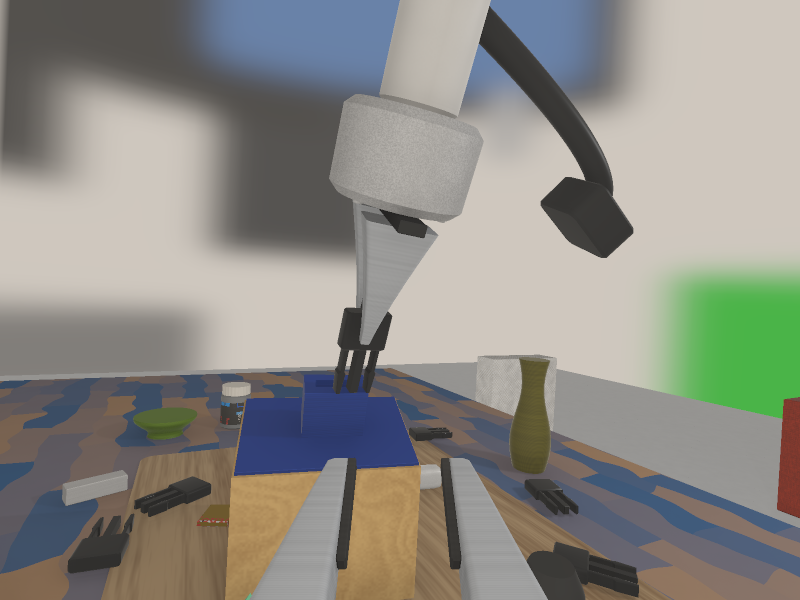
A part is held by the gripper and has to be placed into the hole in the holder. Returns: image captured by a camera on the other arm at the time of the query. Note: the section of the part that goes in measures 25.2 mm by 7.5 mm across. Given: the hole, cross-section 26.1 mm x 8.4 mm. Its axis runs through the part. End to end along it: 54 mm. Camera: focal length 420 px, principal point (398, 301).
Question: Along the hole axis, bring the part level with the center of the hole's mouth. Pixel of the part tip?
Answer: (351, 392)
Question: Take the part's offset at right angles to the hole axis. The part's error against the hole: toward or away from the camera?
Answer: Toward
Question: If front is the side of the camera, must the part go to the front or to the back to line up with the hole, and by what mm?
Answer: To the back, 8.5 mm.
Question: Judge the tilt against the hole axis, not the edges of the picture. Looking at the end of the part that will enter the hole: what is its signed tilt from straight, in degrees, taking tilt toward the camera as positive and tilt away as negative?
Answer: 4°
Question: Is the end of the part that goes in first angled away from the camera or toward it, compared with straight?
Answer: toward
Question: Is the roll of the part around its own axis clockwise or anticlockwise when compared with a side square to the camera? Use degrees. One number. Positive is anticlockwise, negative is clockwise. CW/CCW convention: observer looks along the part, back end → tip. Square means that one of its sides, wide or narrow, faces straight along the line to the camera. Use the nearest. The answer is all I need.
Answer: 27
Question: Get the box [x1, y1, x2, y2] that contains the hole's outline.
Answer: [314, 379, 356, 387]
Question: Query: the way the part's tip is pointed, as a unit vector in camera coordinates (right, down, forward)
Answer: [-0.23, 0.93, 0.28]
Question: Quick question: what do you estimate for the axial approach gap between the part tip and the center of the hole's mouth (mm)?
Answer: 1.5
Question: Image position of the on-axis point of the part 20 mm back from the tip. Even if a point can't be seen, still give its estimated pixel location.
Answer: (357, 361)
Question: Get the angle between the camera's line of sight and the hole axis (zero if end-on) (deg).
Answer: 58
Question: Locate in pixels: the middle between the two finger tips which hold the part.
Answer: (361, 334)
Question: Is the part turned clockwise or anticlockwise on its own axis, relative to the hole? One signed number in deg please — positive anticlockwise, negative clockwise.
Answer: 12
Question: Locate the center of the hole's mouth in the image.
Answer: (335, 383)
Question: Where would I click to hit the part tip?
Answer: (351, 390)
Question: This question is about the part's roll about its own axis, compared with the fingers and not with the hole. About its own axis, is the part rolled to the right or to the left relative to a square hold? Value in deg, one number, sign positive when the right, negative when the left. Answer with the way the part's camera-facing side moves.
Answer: 13
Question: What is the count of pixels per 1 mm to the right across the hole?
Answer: 1.6
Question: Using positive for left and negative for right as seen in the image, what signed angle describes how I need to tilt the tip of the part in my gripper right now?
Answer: -5°
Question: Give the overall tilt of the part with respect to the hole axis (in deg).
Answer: 6
